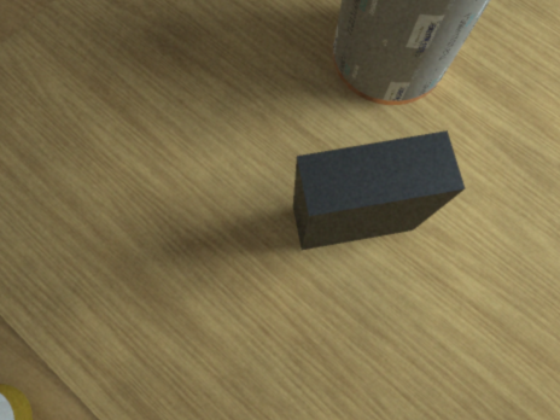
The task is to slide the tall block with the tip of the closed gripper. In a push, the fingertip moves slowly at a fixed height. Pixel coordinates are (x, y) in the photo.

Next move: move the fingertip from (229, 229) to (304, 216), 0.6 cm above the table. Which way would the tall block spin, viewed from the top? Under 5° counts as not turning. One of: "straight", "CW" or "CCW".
straight
